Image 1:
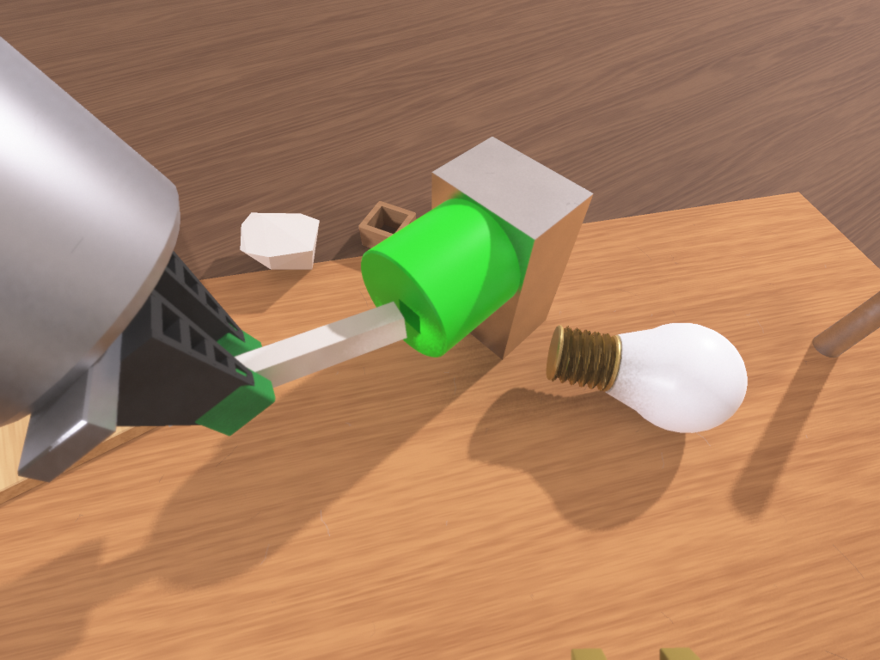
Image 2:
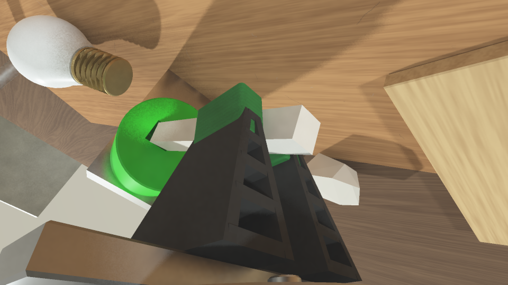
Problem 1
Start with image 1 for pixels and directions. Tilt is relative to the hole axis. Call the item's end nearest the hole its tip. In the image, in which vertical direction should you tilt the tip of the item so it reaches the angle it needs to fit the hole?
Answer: Up
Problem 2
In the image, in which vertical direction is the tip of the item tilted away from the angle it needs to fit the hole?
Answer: Down
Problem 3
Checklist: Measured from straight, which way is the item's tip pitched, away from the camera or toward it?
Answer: The tip is pitched 8.1° toward the camera.
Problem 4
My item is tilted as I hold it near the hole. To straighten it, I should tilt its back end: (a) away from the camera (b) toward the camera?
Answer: b
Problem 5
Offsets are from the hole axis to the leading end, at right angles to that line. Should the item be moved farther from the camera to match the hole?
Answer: Yes
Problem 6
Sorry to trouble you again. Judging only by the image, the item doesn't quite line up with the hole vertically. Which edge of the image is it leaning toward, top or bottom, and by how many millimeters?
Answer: Top, 1 mm
